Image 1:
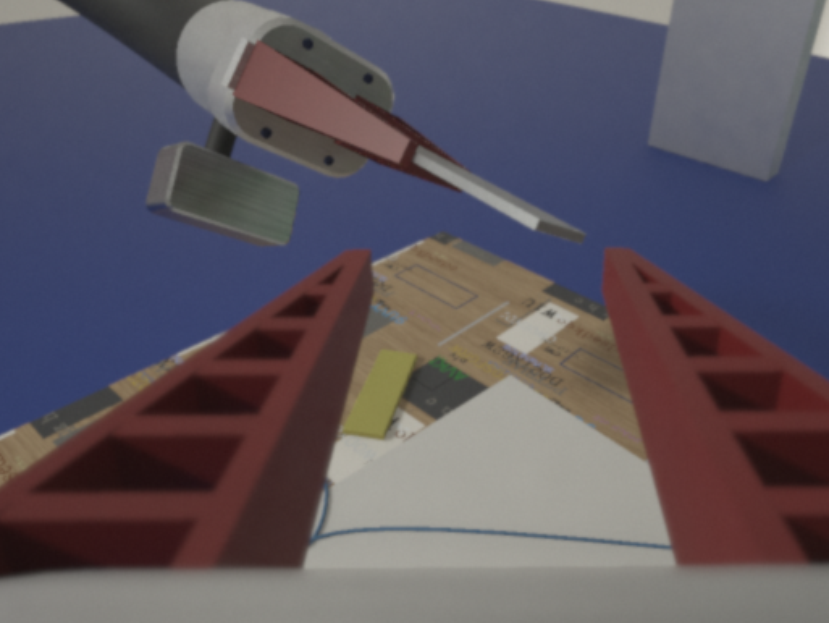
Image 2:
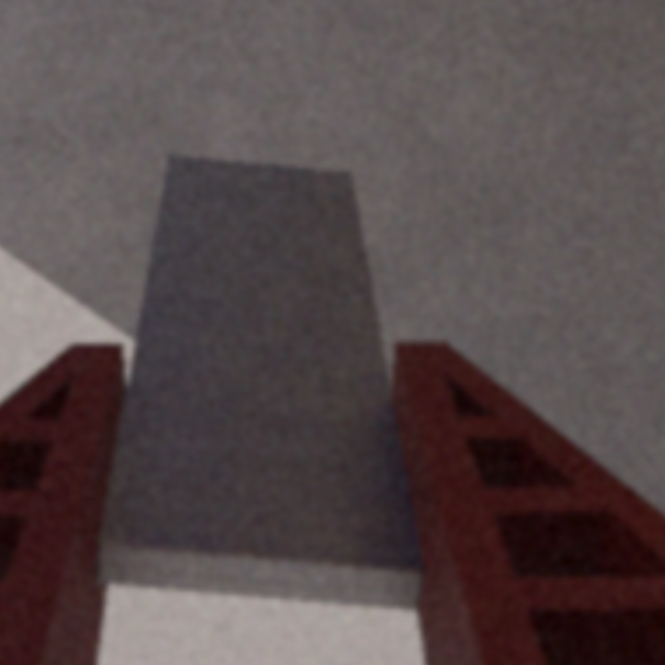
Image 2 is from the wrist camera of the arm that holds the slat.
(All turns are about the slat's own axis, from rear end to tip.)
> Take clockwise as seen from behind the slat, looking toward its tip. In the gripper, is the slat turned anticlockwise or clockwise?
Clockwise

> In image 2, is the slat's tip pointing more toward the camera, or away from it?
Away

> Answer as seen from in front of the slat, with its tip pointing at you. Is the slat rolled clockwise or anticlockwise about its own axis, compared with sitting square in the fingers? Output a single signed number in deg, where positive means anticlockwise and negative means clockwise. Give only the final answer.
6

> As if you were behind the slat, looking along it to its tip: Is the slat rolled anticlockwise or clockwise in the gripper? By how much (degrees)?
6° clockwise
